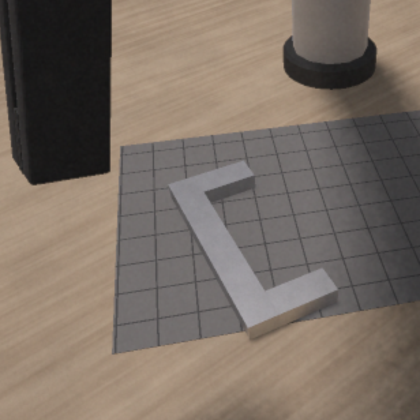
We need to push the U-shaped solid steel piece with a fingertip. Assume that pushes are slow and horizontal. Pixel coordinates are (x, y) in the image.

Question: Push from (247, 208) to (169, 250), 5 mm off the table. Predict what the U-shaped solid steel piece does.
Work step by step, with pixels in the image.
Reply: In the image, it goes mostly left.
The center of mass is at (233, 243).
The push's line passes above the center of mass.
Pushing left, above the center of mass, turns it counterclockwise.
Answer: It slides, and turns counterclockwise by about 30° (seen from above).
